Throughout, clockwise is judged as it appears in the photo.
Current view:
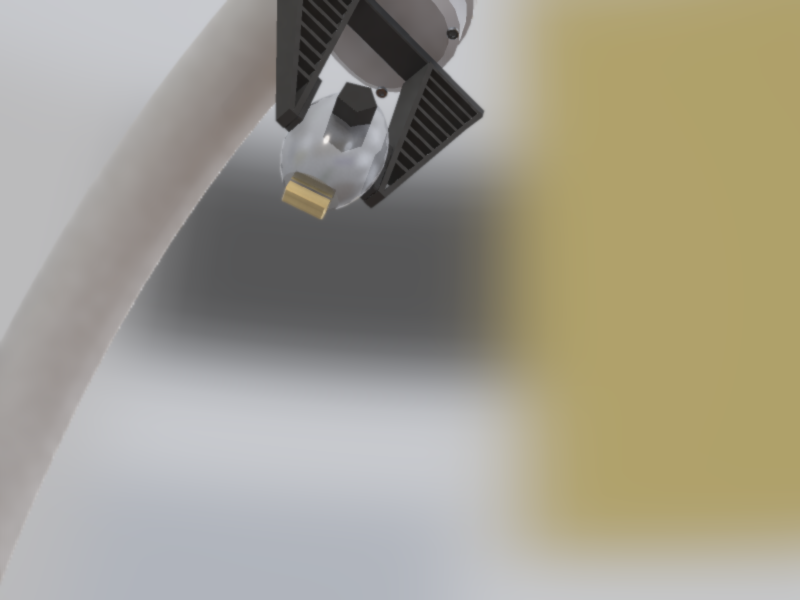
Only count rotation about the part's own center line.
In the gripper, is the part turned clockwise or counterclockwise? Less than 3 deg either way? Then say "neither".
counterclockwise
